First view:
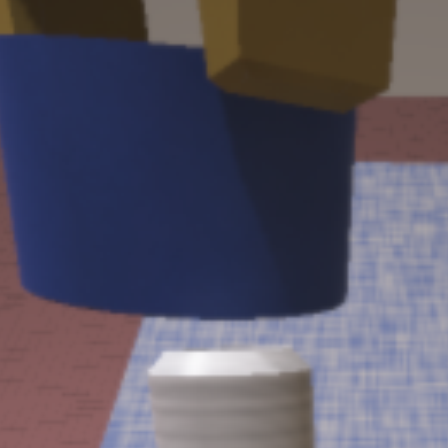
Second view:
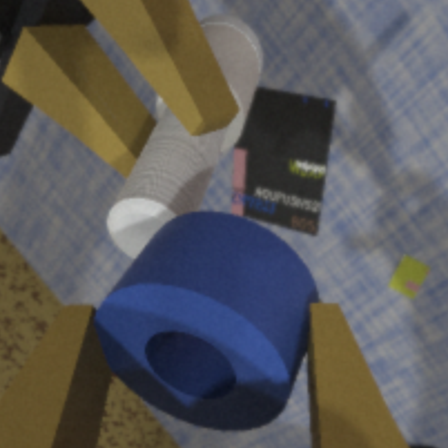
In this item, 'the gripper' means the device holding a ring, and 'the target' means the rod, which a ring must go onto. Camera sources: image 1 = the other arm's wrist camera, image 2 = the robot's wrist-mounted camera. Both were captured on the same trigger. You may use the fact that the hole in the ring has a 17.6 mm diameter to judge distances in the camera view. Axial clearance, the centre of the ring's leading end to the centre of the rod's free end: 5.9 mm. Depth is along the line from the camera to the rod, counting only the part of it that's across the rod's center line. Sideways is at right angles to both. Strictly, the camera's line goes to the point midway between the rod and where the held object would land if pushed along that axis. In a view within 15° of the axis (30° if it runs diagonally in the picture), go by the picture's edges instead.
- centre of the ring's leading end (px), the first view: (189, 289)
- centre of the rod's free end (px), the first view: (228, 349)
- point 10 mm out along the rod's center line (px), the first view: (219, 236)
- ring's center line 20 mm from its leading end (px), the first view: (179, 79)
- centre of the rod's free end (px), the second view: (144, 239)
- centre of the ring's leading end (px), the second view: (231, 291)
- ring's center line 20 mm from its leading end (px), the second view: (193, 360)
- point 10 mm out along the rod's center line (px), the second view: (130, 271)
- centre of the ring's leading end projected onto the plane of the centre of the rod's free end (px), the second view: (236, 272)
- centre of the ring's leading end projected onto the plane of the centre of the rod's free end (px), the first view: (194, 344)
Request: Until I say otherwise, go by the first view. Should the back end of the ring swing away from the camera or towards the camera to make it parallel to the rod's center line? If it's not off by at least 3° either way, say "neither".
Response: away
